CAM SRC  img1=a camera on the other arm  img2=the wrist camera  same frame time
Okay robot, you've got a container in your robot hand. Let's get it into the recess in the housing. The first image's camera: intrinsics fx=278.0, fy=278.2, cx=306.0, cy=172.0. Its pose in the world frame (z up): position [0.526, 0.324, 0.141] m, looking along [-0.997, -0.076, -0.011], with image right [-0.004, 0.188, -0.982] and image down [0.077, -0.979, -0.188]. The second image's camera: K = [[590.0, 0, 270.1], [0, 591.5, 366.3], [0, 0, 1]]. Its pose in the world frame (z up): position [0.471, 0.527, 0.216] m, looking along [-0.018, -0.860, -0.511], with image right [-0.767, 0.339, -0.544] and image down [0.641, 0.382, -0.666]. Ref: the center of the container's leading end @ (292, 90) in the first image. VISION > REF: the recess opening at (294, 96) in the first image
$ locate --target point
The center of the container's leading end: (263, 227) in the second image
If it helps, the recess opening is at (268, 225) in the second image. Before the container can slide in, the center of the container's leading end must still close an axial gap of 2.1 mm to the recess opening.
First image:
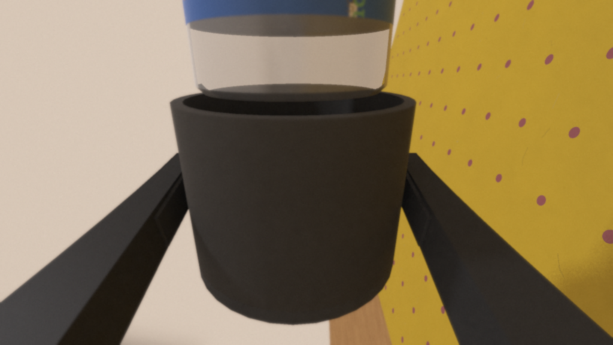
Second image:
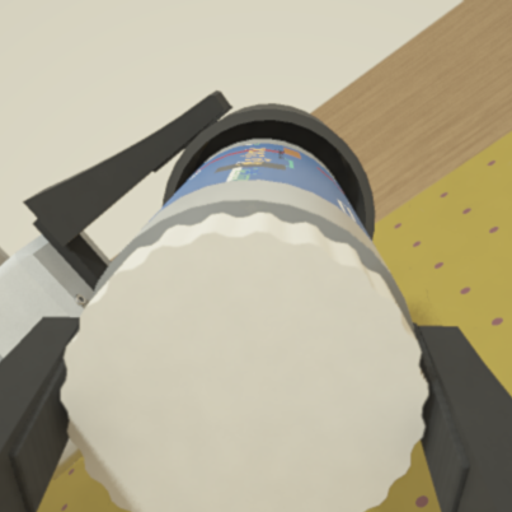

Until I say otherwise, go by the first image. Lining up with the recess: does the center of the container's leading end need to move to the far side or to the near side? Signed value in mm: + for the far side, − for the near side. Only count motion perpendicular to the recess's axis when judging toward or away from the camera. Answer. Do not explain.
1
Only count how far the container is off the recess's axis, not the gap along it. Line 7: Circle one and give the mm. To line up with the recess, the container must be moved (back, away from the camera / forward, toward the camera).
Back, away from the camera, 1 mm
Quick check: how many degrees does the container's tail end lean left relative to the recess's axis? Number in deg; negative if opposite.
0
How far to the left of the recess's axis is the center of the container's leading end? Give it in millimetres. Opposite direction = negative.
1
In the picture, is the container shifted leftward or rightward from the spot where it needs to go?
It's shifted leftward.
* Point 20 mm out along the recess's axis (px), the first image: (293, 24)
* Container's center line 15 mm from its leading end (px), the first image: (291, 35)
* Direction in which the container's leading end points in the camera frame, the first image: [0.00, 0.93, 0.37]
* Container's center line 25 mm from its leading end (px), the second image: (261, 246)
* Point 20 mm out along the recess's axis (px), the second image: (267, 239)
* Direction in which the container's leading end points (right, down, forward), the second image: [0.01, -0.43, 0.90]
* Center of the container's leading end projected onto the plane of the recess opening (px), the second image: (263, 226)
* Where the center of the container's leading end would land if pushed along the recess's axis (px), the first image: (292, 97)
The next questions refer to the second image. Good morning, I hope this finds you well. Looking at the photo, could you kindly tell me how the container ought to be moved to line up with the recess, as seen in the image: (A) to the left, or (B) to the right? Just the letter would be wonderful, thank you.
B
